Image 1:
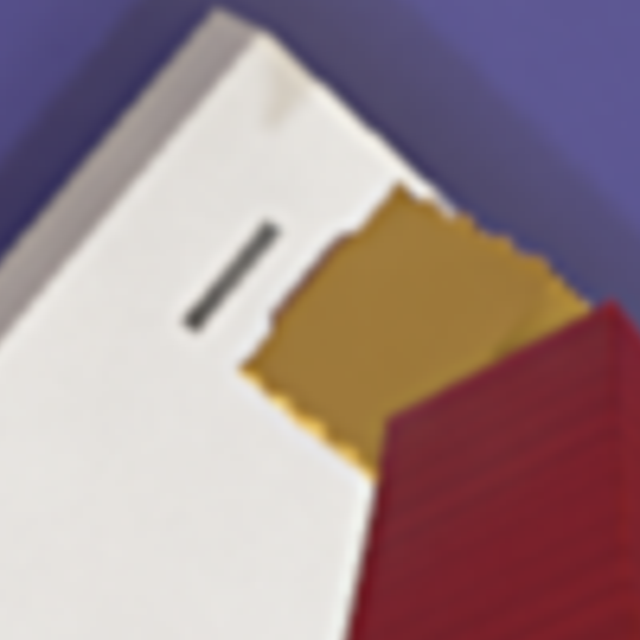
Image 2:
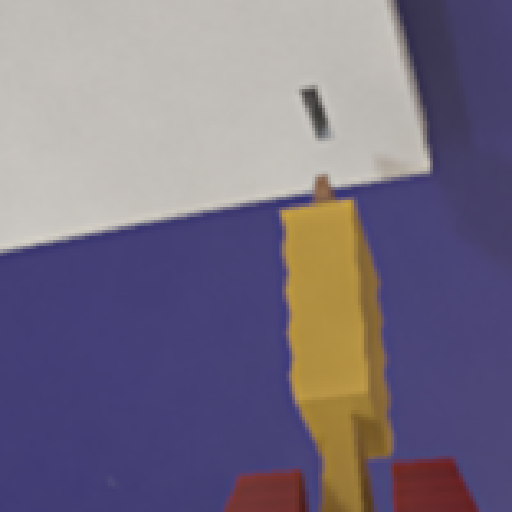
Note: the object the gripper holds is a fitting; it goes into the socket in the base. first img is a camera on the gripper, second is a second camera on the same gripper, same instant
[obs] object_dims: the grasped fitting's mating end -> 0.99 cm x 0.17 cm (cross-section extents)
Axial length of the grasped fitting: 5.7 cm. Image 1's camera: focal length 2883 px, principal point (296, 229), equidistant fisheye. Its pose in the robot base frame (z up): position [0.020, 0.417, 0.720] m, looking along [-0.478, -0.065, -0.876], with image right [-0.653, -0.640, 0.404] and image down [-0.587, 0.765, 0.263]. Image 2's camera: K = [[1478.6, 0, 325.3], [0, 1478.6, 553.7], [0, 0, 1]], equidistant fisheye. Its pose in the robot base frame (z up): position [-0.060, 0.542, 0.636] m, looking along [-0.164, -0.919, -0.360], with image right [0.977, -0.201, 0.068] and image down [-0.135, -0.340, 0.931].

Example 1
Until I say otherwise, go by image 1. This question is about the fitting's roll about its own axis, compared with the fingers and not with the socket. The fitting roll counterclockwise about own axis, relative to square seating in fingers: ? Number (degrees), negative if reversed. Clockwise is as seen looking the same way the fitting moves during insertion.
6
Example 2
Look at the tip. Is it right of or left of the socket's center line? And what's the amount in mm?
2.2 mm right
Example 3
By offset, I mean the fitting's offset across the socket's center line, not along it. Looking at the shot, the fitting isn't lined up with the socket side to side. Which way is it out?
Right
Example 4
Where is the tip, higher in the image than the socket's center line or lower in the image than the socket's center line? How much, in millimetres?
2.3 mm higher
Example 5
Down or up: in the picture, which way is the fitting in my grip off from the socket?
up
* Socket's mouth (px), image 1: (231, 276)
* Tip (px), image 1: (308, 277)
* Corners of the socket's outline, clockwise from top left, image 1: (267, 216), (284, 232), (196, 336), (179, 321)
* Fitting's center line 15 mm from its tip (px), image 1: (401, 339)
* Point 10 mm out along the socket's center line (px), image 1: (285, 315)
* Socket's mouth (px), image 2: (316, 114)
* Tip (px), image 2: (327, 193)
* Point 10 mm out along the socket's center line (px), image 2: (322, 184)
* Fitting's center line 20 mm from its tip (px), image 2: (339, 347)
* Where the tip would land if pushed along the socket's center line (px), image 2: (322, 130)
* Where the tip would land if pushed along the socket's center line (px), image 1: (259, 244)
